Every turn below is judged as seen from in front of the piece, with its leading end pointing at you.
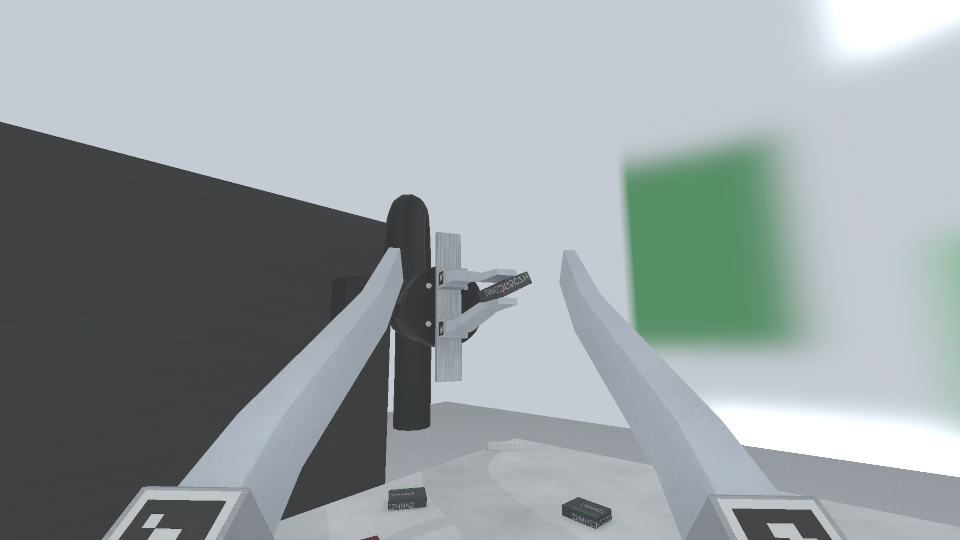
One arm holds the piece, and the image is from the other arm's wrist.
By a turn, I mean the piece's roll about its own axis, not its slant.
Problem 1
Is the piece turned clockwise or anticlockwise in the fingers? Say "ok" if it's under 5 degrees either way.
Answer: Anticlockwise

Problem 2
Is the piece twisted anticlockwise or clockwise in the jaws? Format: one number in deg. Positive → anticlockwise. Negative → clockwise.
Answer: +25
